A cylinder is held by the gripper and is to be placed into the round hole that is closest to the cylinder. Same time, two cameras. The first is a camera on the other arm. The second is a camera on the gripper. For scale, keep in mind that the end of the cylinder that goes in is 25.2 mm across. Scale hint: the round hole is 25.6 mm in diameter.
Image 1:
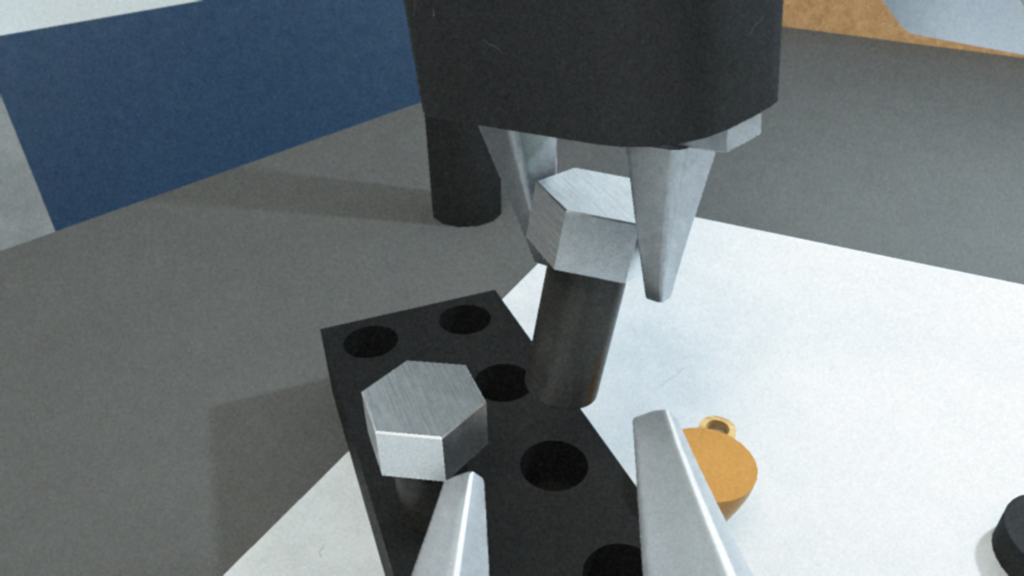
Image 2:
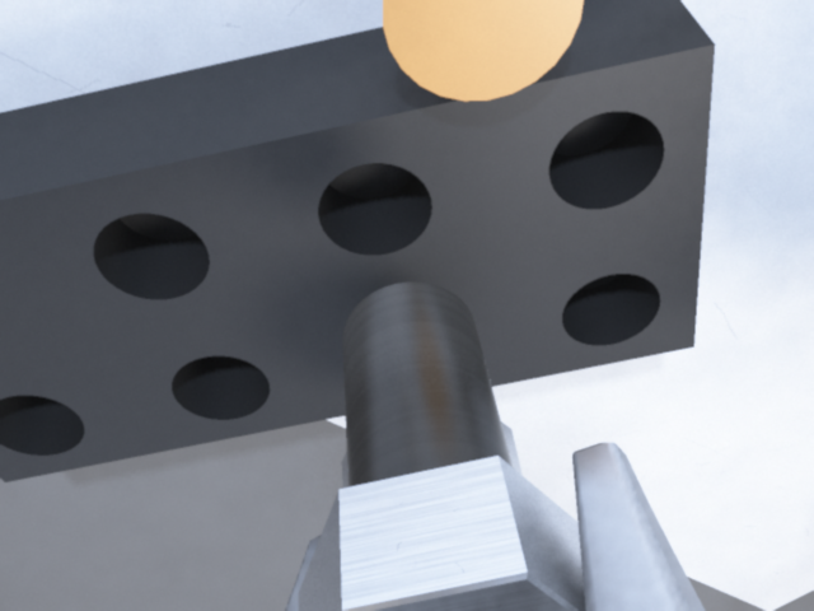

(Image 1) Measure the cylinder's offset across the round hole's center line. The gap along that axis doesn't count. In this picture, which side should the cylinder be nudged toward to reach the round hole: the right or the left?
It should be nudged toward the left.
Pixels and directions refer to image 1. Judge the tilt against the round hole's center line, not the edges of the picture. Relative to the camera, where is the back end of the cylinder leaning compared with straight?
Away from the camera
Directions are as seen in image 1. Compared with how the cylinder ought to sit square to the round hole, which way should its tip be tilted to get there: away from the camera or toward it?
Away from the camera
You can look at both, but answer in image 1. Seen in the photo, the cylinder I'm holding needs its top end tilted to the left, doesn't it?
Yes
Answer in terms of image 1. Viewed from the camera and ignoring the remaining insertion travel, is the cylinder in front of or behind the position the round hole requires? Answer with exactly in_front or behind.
in_front
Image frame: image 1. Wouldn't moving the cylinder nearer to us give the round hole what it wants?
No
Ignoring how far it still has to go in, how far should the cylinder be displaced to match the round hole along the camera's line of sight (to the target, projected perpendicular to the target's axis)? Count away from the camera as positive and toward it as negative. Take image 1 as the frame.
+3 mm
